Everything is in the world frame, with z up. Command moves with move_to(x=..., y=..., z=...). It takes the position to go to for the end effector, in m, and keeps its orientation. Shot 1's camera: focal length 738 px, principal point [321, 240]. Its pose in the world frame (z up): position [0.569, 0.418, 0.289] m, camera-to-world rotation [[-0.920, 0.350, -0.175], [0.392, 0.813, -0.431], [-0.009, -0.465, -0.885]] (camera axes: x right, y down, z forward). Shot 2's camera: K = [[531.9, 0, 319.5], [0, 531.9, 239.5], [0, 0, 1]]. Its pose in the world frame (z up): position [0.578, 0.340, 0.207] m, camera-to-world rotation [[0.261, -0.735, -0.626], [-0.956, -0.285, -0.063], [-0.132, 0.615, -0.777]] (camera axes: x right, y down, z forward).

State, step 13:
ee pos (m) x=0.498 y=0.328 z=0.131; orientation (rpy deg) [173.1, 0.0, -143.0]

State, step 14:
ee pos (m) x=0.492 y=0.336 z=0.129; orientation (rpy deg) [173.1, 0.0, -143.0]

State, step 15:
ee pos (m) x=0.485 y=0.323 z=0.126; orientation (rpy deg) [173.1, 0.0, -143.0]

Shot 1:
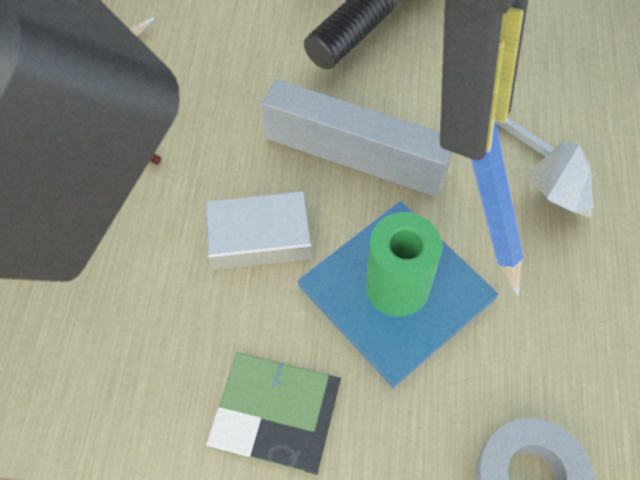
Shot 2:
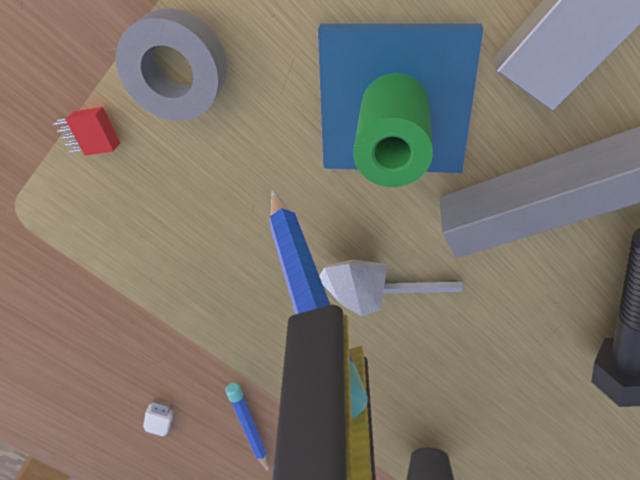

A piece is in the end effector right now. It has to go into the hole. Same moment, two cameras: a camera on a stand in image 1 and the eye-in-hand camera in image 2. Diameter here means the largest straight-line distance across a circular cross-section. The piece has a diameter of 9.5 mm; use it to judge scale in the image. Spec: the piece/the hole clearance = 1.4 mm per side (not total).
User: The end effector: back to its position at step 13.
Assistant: move_to(x=0.498, y=0.328, z=0.131)
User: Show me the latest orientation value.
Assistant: [173.1, 0.0, -143.0]
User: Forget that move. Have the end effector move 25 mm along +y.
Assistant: move_to(x=0.485, y=0.348, z=0.126)
